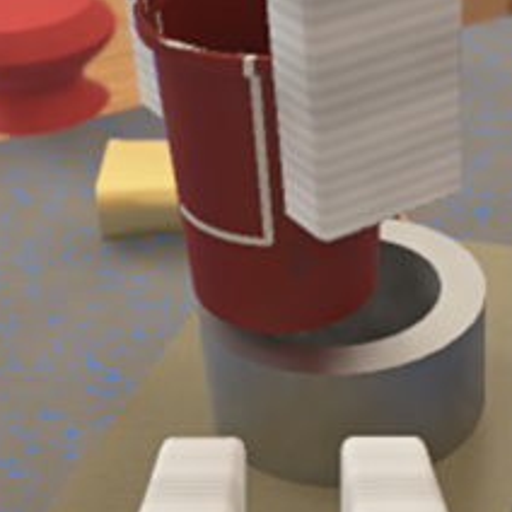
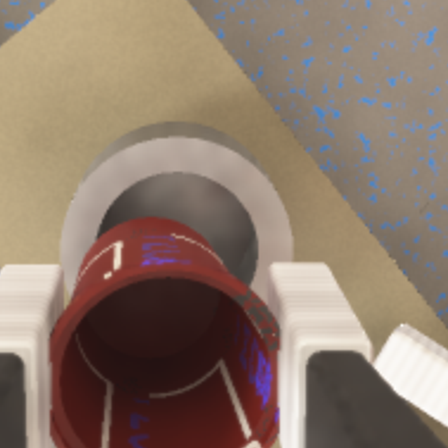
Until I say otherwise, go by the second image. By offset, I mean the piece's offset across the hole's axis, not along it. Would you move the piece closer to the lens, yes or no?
Yes
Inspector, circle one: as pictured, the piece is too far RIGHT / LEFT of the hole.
Left
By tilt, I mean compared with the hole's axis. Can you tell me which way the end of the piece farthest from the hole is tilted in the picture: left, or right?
Right
